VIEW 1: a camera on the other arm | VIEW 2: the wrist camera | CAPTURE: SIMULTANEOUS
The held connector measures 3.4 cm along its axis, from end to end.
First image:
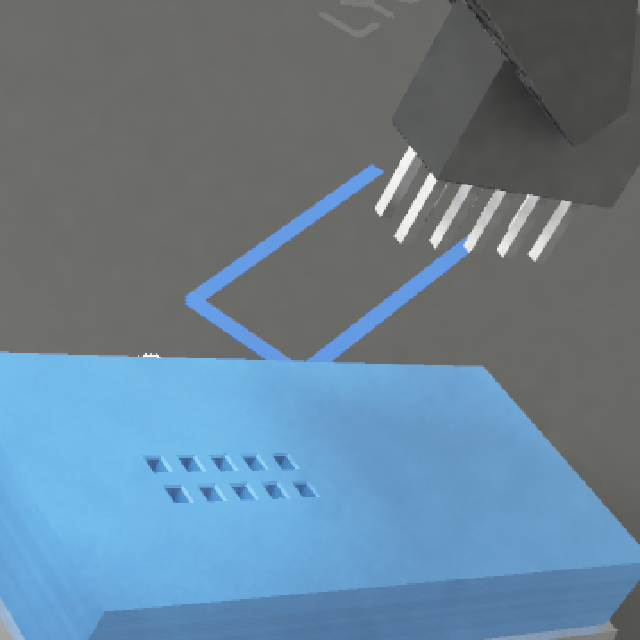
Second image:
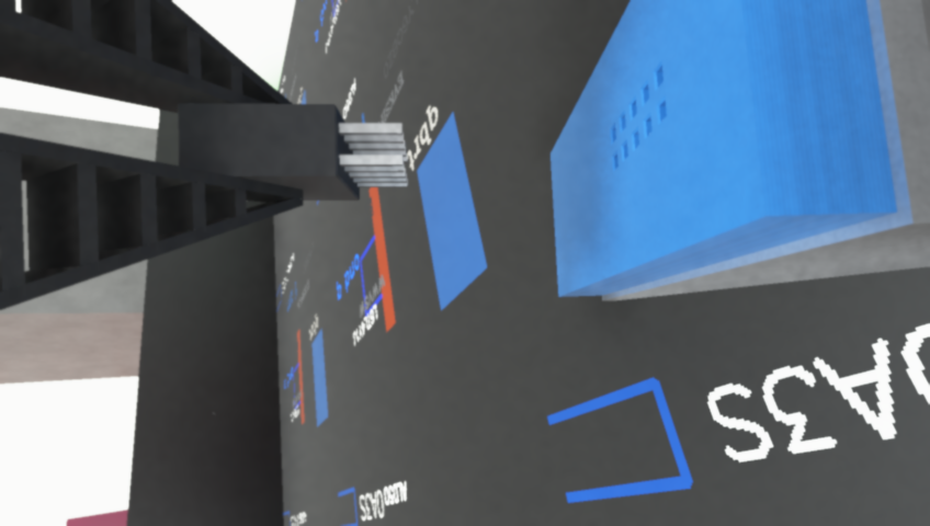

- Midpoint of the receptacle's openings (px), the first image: (233, 476)
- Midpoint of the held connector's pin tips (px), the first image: (461, 236)
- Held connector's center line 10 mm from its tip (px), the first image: (502, 166)
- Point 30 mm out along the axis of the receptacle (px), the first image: (350, 283)
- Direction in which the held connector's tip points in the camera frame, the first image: [-0.42, 0.75, 0.51]
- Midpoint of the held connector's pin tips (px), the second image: (405, 159)
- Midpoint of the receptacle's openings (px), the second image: (634, 123)
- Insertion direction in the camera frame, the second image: [1.00, -0.03, 0.03]
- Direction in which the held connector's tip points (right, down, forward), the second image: [1.00, -0.02, 0.07]
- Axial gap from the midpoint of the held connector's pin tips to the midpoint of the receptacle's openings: 37.7 mm
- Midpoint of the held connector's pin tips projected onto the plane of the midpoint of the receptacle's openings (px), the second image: (609, 153)
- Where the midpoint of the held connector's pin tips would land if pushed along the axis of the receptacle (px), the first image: (311, 474)
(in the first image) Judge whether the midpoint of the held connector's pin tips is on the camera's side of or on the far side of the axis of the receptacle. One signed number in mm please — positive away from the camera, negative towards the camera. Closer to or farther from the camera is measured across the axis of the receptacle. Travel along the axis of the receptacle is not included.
+10.3
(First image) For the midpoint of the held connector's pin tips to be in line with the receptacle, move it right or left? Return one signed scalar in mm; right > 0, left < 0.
-8.0
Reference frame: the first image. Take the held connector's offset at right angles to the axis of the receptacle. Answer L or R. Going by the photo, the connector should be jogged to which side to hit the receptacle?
L
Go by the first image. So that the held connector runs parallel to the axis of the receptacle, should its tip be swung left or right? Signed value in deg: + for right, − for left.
-1
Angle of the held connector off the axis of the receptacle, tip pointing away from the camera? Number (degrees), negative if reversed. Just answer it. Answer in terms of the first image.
+3
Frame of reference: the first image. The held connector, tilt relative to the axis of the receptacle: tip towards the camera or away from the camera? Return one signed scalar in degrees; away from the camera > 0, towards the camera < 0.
+3
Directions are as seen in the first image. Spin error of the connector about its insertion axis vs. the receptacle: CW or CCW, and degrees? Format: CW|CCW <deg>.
CW 7
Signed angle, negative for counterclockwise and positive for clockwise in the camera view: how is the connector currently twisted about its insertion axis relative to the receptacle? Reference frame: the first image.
7°
